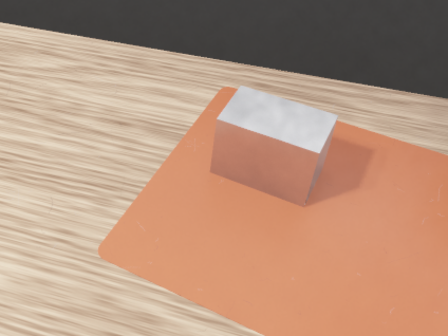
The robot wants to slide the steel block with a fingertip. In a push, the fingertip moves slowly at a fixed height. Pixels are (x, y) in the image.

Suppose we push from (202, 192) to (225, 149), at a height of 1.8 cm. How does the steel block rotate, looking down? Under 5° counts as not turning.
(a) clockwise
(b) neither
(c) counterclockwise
a
